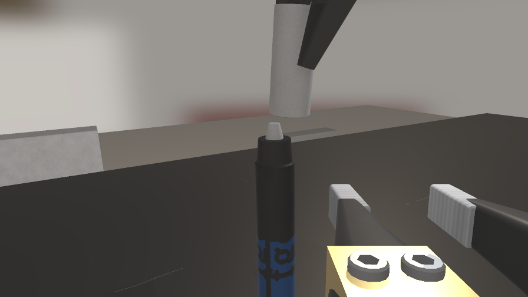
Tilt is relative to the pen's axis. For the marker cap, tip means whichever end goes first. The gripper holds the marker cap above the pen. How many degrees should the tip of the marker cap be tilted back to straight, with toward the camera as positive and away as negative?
+4°

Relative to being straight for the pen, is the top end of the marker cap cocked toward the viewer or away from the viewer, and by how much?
Toward the viewer, 4°

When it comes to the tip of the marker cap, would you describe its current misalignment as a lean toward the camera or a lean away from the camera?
Away

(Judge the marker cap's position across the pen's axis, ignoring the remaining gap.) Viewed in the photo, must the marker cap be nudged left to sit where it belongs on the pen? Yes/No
Yes

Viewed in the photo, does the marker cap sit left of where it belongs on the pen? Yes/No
No

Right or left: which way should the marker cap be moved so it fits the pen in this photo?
left

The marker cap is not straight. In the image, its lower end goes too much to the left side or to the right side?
left

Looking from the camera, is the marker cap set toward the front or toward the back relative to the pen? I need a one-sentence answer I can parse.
It is set toward the back.

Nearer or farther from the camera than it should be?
farther
